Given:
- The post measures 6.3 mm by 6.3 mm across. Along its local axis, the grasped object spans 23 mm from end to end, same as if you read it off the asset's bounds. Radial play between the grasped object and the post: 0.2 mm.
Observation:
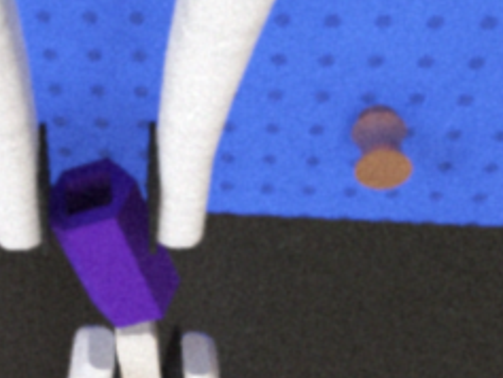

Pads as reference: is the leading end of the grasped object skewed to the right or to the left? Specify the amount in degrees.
18° right
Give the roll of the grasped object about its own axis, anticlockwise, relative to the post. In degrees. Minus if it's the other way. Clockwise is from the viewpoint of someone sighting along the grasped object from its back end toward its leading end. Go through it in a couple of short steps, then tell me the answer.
Across its leading end, its midline runs from (97, 303) to (178, 282)
Matched to the post, that would run from (97, 301) to (178, 284)
So it's rolled about 3° anticlockwise
Answer: 3
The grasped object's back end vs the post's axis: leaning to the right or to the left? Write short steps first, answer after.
Leading end at (137, 293)
20 mm back along its center line: (95, 208)
If it were straight, that would be at (124, 203)
The difference has a component of 30.3 px to the left
At about 7.27 px/mm, that's 30.3 / 7.27 = 4.2 mm
Its back end leans asin(4.2 / 20) = 12° that way, so its leading end points to the right
Answer: Left
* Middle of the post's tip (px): (134, 323)
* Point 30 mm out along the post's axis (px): (115, 191)
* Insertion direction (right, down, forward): [0.12, 0.68, 0.72]
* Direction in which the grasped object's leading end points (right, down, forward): [0.32, 0.65, 0.69]
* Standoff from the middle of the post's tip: 7.6 mm
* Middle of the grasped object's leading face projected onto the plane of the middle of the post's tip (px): (141, 322)
